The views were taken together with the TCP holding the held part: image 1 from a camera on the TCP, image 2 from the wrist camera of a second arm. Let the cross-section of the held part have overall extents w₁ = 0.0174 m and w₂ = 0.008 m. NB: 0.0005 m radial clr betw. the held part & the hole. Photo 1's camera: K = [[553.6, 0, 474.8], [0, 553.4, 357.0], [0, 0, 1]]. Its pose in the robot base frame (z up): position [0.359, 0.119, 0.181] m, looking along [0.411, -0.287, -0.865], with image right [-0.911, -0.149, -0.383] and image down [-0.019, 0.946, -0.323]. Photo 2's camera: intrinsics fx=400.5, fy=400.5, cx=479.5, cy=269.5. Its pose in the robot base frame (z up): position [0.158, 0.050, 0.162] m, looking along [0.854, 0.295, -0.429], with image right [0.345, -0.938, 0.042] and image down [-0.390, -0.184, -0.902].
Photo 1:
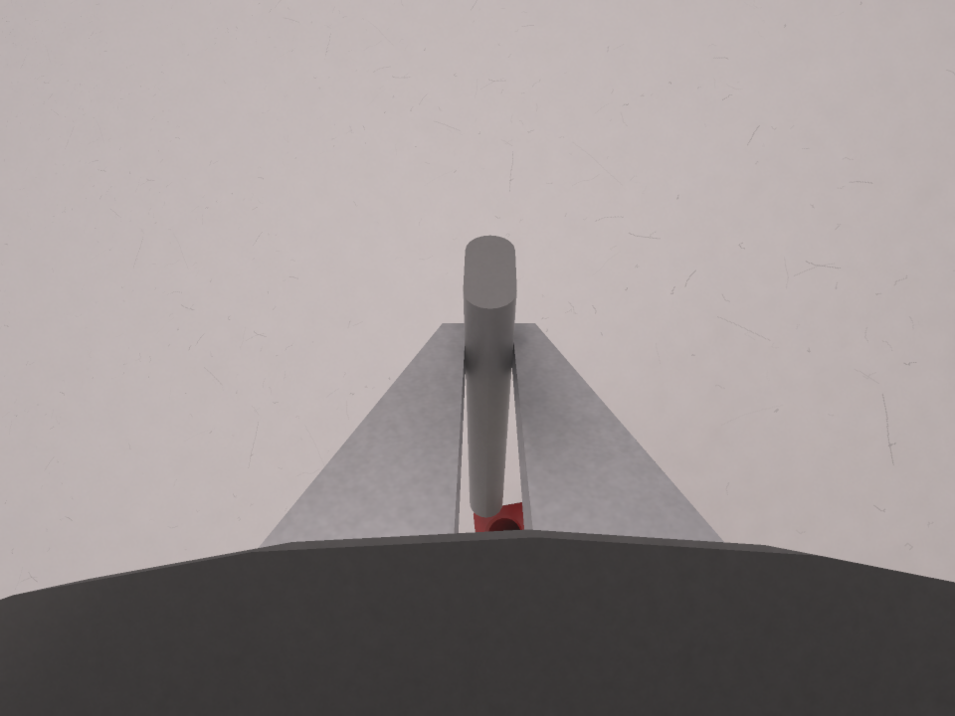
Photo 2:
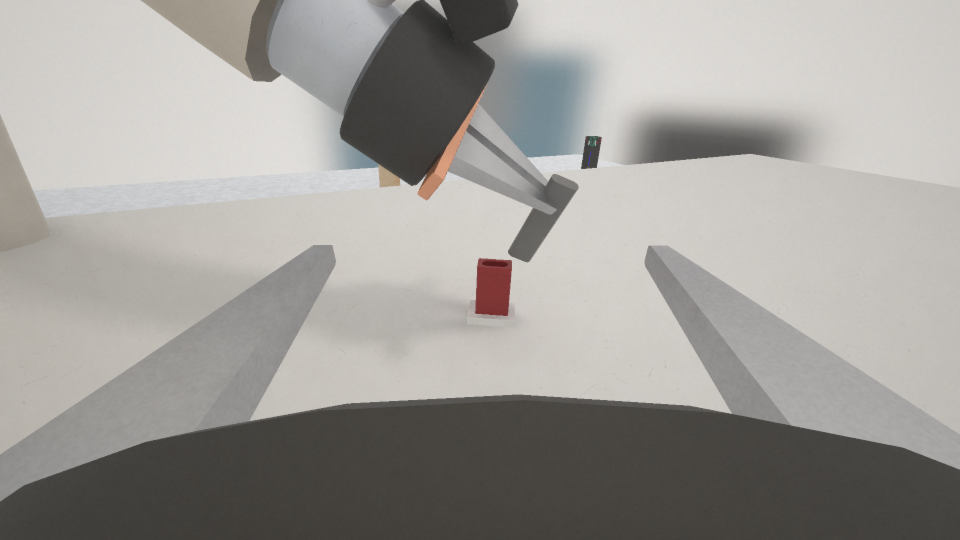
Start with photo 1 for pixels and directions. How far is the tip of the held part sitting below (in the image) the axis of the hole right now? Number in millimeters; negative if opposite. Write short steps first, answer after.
Tip at (486, 484), hole at (506, 556)
Gap along the axis ≈ 7.4 mm
Pushed straight in, it lands at (496, 487)
Its miss has a component of 65.2 px up in the image
Scale that way ≈ 4.11 px/mm
Offset = 65.2 / 4.11 = 15.9 mm
So: -15.9

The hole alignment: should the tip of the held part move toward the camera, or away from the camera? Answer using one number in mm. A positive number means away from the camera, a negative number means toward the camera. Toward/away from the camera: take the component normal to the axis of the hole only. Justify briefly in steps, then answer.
Photo 1: tip at (486, 484), hole at (506, 556)
Photo 2: tip at (519, 255), hole at (494, 263)
Let g be the gap along the axis, d the offset away from photo 1's camera, and s the offset downward in photo 1
s ≈ -15.8 mm
In photo 1 it looks 5.2 mm out along the axis: 0.33 g + 0.93 d + 0.15 s = 5.2
In photo 2 it looks 6.8 mm out along the axis: 0.91 g + 0.39 d + 0.13 s = 6.8
Solving: g = 7.4 mm, d = 5.5 mm
So: -5.5

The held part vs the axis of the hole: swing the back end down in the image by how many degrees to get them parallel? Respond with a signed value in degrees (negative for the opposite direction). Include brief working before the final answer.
Tip at (486, 484)
50 mm back along its center line: (488, 348)
If it were straight, that would be at (377, 447)
The difference has a component of 117.9 px up in the image
At about 5.67 px/mm, that's 117.9 / 5.67 = 20.8 mm
Its back end leans asin(20.8 / 50) = 25° that way, so its tip points down in the image
So: 25

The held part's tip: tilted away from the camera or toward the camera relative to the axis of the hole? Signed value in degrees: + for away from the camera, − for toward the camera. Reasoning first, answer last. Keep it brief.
Tip at (486, 484)
50 mm back along its center line: (488, 348)
If it were straight, that would be at (377, 447)
The difference has a component of 69.4 px toward the camera
At about 5.05 px/mm, that's 69.4 / 5.05 = 13.7 mm
Its back end leans asin(13.7 / 50) = 16° that way, so its tip points away from the camera
So: 16
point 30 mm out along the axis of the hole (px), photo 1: (455, 554)
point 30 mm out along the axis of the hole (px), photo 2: (497, 223)
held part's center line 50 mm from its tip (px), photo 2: (551, 204)
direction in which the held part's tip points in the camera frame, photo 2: [-0.32, 0.59, 0.74]
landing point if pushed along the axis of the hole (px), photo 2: (518, 264)

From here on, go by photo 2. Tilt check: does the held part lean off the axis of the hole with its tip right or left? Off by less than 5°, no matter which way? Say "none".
left

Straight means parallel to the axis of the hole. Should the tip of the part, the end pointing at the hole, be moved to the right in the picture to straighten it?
Yes
